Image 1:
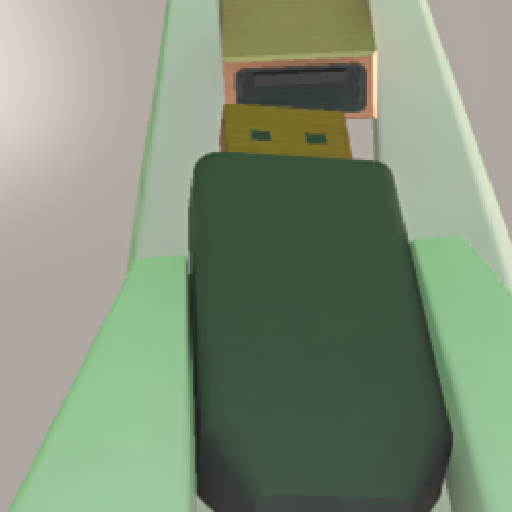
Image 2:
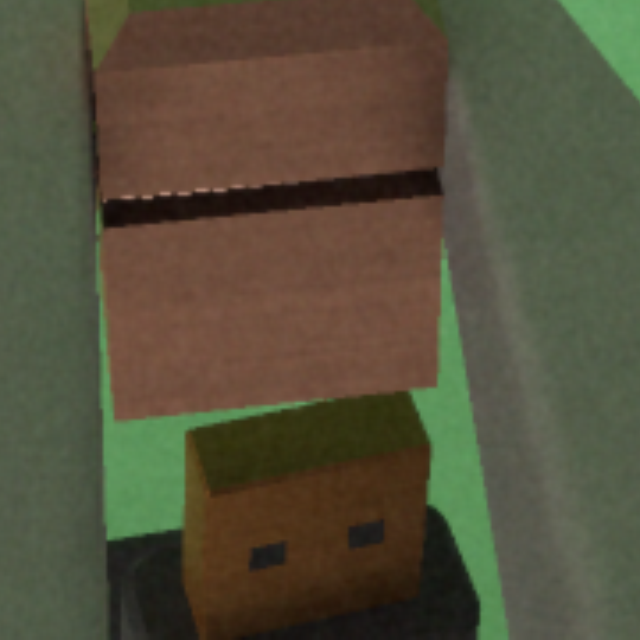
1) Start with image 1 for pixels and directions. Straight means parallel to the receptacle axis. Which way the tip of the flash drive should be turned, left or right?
It should be turned to the right.

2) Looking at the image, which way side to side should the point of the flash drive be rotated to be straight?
Right

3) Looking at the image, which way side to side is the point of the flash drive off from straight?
Left

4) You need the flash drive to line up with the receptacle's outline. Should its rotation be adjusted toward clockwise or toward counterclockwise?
It should be adjusted toward counterclockwise.

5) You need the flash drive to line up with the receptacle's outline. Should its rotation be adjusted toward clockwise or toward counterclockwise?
It should be adjusted toward counterclockwise.

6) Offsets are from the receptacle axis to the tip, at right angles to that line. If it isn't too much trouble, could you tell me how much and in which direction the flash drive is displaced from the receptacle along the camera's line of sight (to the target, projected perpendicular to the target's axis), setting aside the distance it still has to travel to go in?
1 mm toward the camera

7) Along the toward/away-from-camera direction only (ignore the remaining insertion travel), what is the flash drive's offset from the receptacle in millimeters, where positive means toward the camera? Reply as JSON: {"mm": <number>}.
{"mm": 1}

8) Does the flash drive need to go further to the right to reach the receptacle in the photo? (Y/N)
Y

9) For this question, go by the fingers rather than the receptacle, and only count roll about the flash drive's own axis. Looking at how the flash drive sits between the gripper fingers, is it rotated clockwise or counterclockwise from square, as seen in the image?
Clockwise

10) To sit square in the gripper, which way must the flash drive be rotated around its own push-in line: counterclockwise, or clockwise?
It must be rotated counterclockwise, by 9 degrees.
